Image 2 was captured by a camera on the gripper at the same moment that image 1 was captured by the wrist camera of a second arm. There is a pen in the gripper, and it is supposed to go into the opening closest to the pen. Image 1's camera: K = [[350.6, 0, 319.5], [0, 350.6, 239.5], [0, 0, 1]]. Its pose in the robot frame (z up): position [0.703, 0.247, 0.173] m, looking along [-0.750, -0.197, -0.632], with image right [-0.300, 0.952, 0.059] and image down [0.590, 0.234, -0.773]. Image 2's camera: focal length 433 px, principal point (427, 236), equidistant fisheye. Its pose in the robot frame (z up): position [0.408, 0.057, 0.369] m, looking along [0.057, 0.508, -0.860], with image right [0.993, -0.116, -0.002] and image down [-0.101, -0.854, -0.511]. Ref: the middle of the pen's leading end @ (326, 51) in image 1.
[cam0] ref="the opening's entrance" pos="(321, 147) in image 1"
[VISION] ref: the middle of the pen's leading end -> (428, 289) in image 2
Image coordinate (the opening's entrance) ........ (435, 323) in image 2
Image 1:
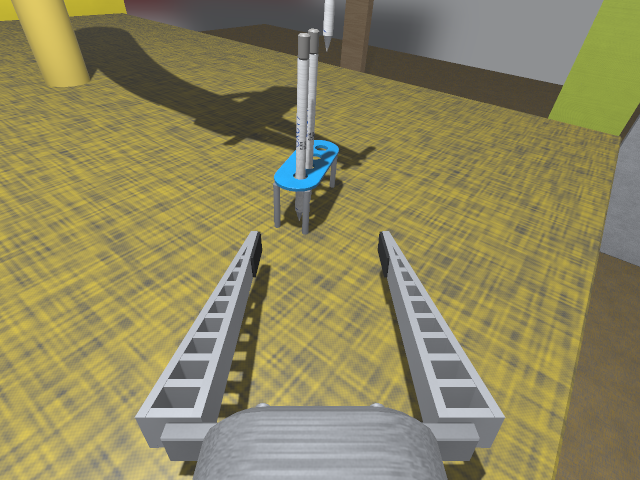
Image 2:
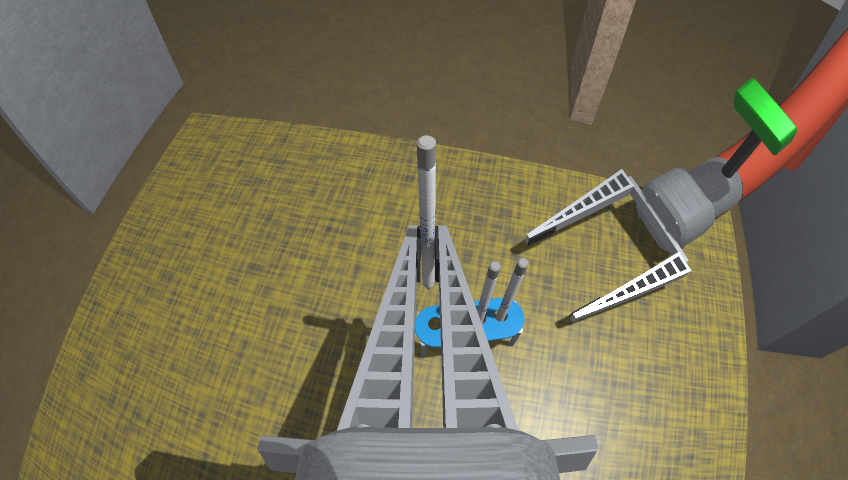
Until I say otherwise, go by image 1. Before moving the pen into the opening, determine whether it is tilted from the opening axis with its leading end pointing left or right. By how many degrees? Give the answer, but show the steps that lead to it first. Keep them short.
Leading end at (326, 51)
20 mm back along its center line: (328, 20)
If it were straight, that would be at (328, 20)
The difference has a component of 0.0 px right
At about 1.4 px/mm, that's 0.0 / 1.4 = 0.0 mm
Its top leans asin(0.0 / 20) = 0° that way
Final answer: 0 deg
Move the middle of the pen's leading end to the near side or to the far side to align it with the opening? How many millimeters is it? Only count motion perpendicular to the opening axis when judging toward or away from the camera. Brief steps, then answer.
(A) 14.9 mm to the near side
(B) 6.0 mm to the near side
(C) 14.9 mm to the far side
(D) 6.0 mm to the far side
Image 1: leading end at (326, 51), opening at (321, 147)
Image 2: leading end at (428, 289), opening at (435, 323)
Let g be the gap along the axis, d the offset away from image 1's camera, and s the offset to the right in image 1
s ≈ -0.8 mm
In image 1 it looks 69.9 mm out along the axis: 0.91 g + 0.41 d = 69.9
In image 2 it looks -5.1 mm across the axis (right is positive): -0.91 d - 0.42 s = -5.1
Solving: g = 74.1 mm, d = 6.0 mm
Final answer: B
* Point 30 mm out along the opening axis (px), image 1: (323, 113)
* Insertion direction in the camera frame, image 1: [-0.06, 0.77, 0.63]
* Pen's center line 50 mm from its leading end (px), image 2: (427, 251)
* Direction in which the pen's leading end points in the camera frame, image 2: [0.01, 0.51, 0.86]
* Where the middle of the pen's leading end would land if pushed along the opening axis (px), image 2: (428, 327)
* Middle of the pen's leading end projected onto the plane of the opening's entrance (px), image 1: (320, 144)
